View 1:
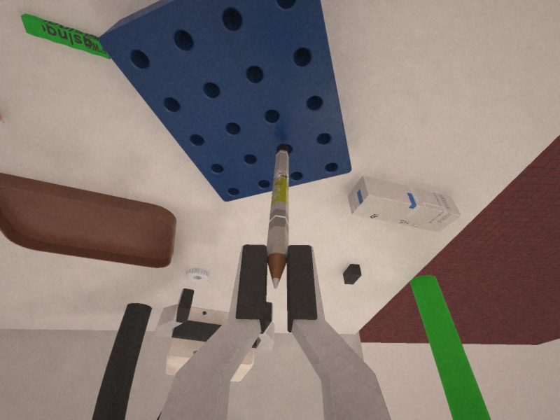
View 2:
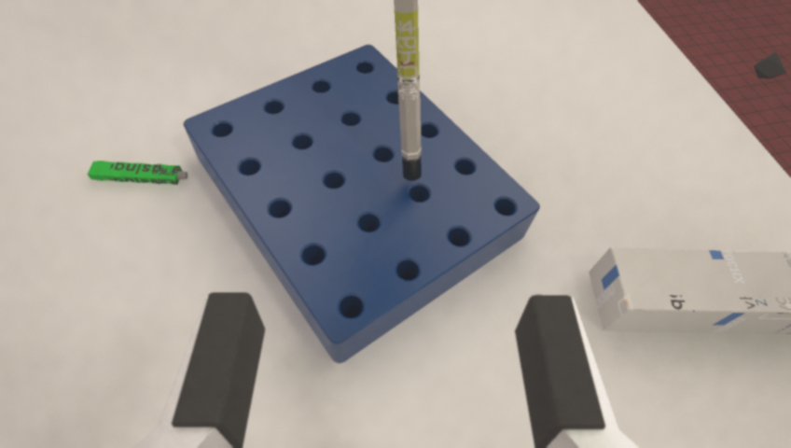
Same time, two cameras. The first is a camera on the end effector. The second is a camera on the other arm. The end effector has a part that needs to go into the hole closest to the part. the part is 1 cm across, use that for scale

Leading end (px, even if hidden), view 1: (282, 149)
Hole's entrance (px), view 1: (285, 150)
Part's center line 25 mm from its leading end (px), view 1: (282, 161)
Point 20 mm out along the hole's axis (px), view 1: (285, 166)
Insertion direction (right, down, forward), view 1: [0.00, -0.77, 0.64]
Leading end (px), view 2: (412, 176)
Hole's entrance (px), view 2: (419, 192)
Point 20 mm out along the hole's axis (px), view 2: (423, 169)
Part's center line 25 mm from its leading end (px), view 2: (410, 135)
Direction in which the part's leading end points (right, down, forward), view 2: [0.05, 0.74, 0.67]
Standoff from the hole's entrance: 6.7 mm
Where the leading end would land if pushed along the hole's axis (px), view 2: (411, 184)
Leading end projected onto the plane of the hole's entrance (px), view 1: (282, 143)
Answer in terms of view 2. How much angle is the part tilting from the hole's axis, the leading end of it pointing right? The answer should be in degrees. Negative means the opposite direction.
+9
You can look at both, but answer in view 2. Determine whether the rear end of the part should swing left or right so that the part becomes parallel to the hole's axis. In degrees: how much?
9° right
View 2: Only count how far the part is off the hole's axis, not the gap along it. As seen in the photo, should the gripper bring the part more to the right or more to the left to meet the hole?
It should bring it more to the right.
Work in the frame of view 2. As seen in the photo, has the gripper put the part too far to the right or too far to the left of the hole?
It has put it too far to the left.
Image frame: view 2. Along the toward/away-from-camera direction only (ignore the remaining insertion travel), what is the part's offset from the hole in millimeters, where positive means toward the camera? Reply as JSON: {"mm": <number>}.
{"mm": -4.8}
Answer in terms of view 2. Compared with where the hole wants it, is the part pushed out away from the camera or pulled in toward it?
Pushed out
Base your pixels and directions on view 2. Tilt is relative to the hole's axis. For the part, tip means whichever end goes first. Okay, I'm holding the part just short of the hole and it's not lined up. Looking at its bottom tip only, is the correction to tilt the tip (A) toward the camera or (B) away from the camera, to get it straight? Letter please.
B
